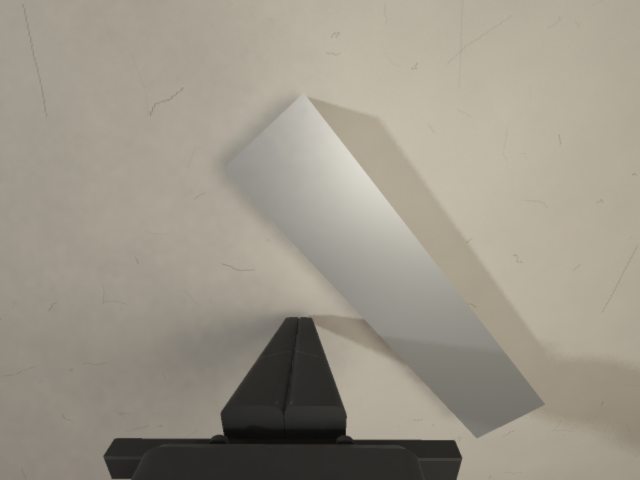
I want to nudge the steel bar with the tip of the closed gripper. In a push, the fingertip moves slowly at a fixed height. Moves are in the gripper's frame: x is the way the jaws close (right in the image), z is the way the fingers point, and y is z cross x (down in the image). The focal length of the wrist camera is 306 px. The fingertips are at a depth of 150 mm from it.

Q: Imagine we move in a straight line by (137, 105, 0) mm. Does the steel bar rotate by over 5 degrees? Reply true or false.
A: false

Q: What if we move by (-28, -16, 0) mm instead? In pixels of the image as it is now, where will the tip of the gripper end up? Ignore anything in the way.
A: (237, 292)

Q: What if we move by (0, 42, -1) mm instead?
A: (300, 386)
